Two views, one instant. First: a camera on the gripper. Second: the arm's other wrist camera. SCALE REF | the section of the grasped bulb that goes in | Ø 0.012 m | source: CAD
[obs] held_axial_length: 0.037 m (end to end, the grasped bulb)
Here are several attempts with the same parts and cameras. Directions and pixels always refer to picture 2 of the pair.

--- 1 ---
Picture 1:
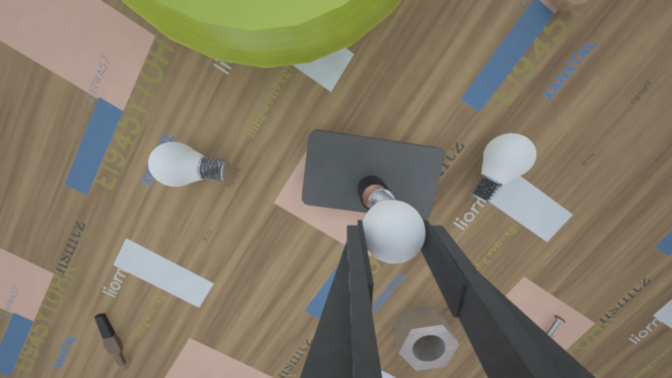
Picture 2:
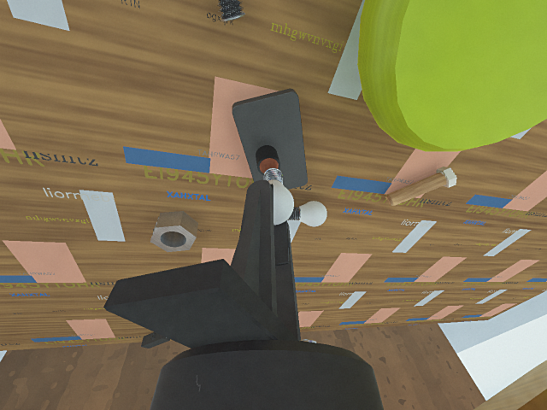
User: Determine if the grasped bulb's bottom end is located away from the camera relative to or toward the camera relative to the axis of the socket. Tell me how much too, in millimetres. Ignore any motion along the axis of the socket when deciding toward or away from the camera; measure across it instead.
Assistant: away, 1.0 mm
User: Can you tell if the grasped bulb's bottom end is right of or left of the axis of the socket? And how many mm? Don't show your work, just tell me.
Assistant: right, 1.3 mm
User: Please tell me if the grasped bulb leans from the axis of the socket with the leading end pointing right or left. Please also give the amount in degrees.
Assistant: right, 8°
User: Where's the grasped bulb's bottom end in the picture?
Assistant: x=273, y=175
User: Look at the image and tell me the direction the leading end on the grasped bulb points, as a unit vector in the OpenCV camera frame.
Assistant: [0.00, -0.70, 0.71]

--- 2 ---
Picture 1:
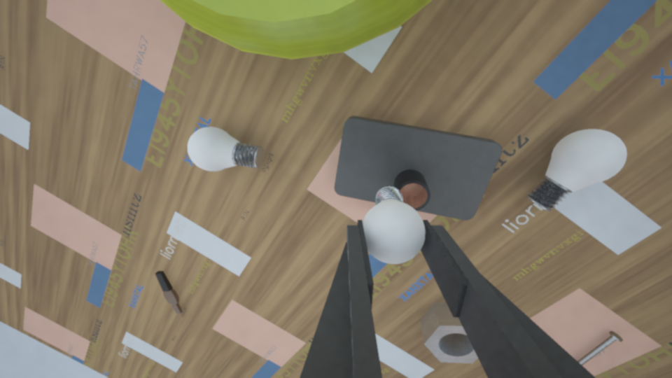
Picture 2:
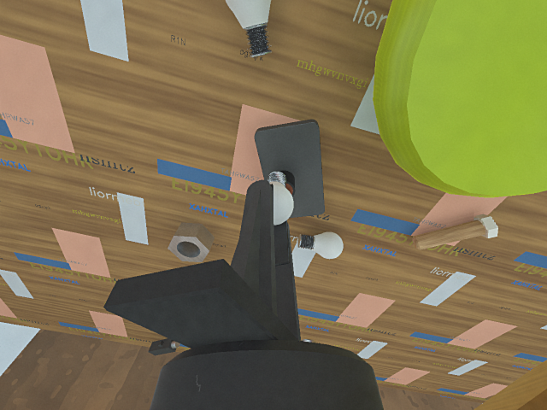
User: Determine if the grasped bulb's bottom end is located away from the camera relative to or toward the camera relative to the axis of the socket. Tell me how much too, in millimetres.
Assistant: toward, 9.5 mm
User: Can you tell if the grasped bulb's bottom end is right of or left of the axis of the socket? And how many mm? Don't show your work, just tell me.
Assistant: left, 4.6 mm
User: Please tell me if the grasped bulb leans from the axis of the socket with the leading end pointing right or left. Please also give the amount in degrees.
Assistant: right, 2°
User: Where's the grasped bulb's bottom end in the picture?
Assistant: x=277, y=178
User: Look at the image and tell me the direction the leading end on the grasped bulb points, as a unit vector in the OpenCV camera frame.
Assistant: [0.10, -0.63, 0.77]

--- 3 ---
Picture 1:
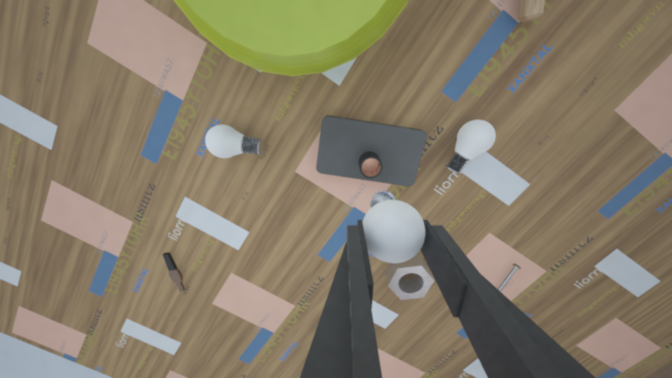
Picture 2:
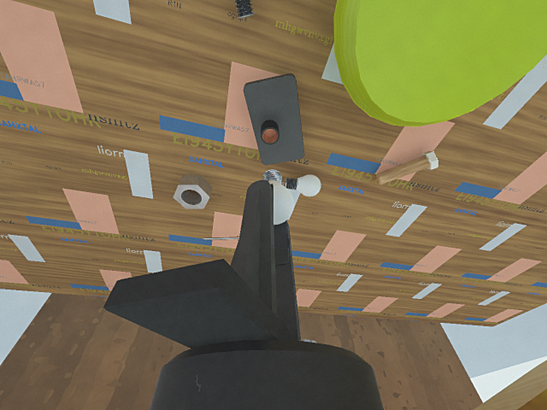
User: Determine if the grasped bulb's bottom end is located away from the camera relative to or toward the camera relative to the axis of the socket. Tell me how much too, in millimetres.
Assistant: 0.0 mm
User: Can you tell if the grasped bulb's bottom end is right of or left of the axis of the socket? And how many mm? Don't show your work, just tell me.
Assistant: 0.0 mm
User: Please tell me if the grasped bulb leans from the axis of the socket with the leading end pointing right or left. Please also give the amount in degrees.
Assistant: 0°
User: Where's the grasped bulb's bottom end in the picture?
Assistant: x=272, y=176
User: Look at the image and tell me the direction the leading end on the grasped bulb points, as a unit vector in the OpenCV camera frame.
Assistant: [-0.03, -0.67, 0.74]

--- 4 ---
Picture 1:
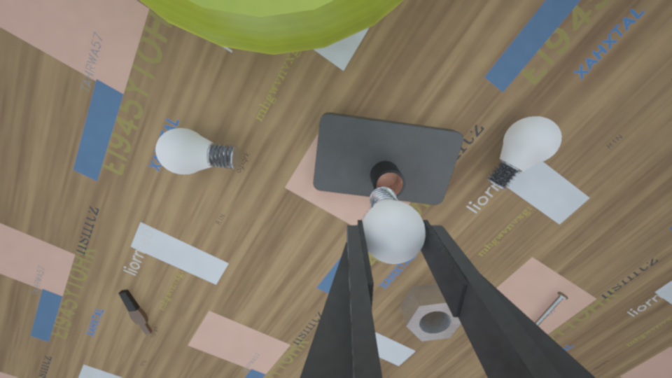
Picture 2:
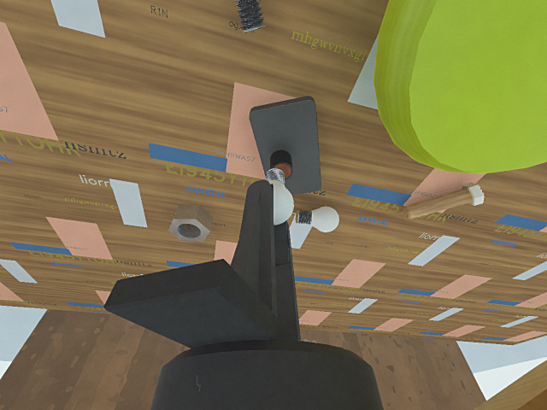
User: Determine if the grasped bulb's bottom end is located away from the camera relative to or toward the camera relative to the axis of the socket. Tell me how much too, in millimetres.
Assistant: toward, 3.6 mm
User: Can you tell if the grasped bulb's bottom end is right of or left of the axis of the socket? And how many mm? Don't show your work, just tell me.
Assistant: left, 4.1 mm
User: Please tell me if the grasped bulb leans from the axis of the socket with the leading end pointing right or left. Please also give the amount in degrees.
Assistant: right, 3°
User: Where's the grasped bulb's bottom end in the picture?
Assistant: x=275, y=175
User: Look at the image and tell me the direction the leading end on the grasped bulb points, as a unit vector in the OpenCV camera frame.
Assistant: [0.05, -0.70, 0.71]

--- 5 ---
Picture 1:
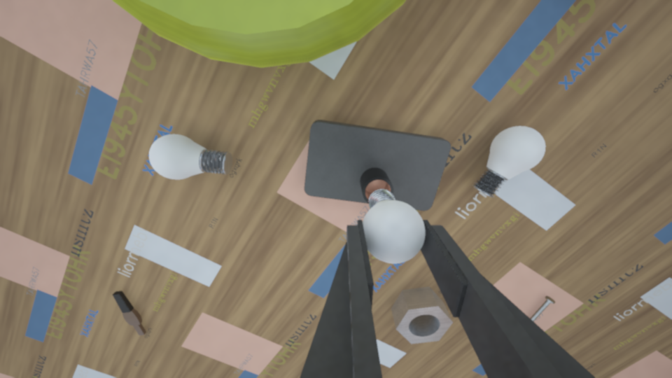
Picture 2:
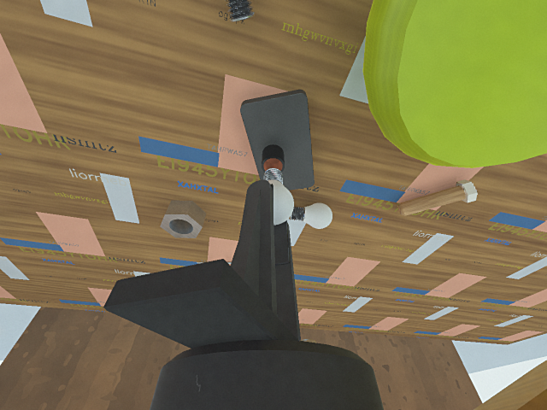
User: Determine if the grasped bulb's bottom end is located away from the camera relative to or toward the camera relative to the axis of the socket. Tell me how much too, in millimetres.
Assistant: 0.0 mm
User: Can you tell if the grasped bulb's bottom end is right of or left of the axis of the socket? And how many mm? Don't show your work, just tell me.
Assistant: 0.0 mm
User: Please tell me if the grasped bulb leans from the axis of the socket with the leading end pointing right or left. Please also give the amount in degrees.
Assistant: 0°
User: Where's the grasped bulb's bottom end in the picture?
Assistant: x=273, y=175
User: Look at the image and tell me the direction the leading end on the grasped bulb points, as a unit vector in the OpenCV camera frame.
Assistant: [0.00, -0.70, 0.71]
